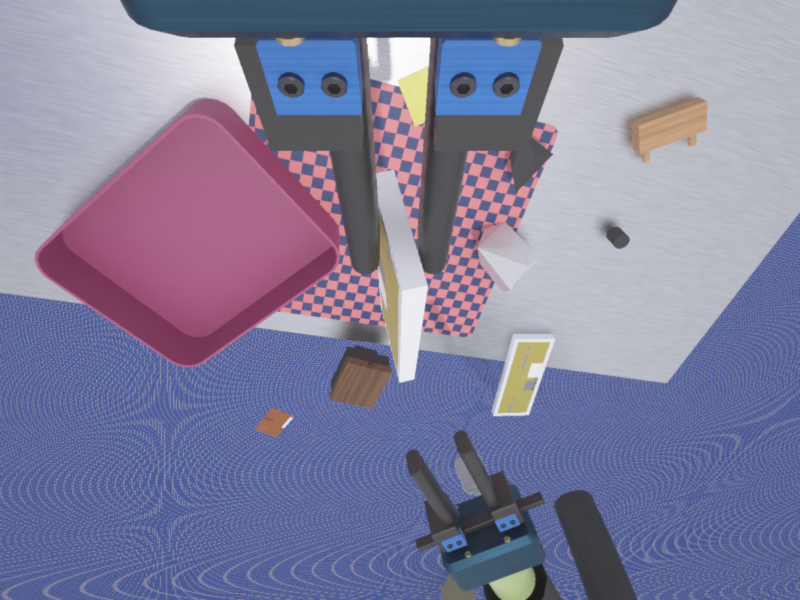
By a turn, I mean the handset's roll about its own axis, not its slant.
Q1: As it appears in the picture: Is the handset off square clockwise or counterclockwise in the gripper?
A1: Counterclockwise
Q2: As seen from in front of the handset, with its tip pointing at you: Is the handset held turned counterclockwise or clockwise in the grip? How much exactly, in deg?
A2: 13.6 degrees clockwise
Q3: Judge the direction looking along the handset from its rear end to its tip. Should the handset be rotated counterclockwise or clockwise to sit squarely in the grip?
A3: Clockwise
